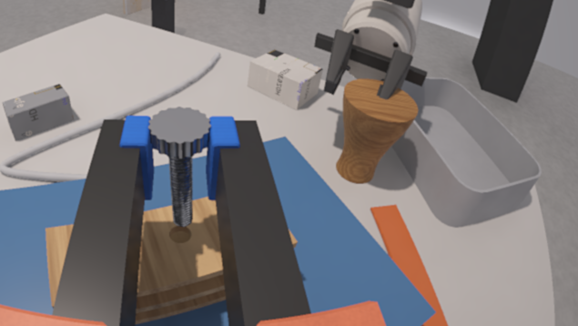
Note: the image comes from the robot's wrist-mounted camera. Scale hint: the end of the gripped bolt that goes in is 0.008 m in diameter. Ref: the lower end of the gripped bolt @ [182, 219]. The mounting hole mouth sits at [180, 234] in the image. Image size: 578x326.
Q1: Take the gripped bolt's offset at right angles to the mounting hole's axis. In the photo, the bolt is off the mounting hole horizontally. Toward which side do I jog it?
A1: The left side
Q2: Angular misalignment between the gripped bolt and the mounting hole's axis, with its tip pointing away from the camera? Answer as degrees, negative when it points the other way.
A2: -1.5
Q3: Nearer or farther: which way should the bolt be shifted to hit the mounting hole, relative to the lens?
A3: Nearer
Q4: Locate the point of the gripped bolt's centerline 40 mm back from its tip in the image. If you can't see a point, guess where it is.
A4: [180, 140]
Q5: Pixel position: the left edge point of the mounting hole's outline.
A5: [169, 234]
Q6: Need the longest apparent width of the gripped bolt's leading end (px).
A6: 20 px
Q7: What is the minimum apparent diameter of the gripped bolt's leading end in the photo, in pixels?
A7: 15 px
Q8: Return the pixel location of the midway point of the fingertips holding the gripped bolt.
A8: [179, 145]
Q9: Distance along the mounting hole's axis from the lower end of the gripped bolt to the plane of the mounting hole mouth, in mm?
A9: 6 mm
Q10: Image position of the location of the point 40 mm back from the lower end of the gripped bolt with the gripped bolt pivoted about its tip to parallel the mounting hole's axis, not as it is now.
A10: [183, 142]
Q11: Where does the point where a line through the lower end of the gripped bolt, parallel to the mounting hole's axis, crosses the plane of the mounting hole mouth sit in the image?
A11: [182, 228]
